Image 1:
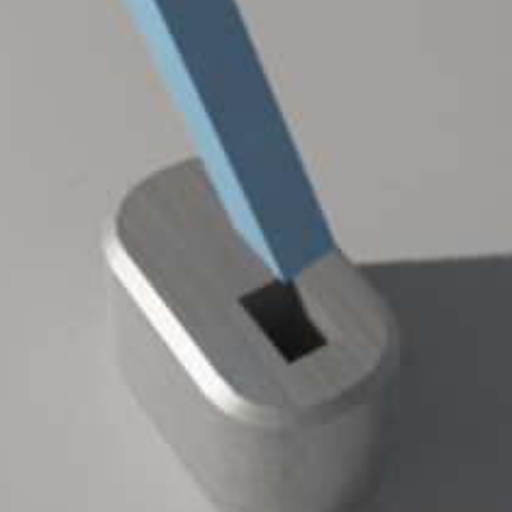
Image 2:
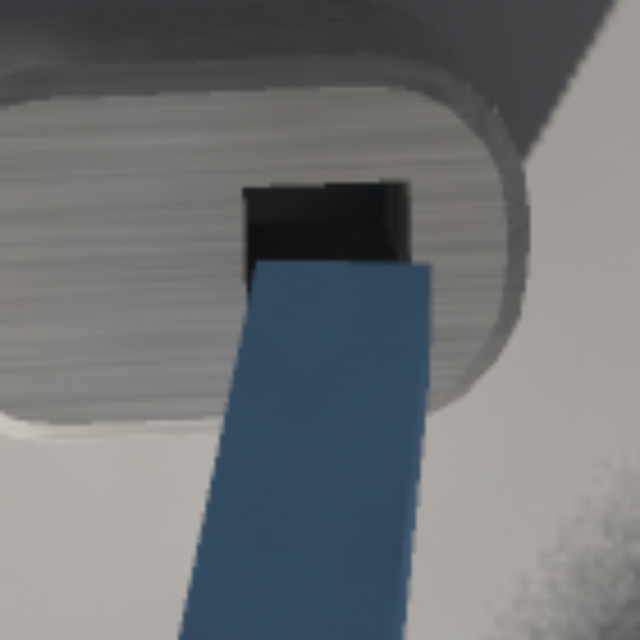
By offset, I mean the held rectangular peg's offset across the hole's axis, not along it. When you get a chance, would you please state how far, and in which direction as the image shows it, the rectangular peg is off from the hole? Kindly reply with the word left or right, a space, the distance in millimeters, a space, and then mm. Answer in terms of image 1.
left 0.7 mm
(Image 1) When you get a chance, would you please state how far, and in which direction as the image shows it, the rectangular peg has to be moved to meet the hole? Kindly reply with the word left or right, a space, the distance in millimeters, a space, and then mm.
right 0.7 mm
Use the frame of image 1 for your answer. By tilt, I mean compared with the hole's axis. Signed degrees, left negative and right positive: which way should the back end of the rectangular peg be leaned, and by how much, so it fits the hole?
+16°
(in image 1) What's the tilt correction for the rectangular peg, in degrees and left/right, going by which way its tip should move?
16° left
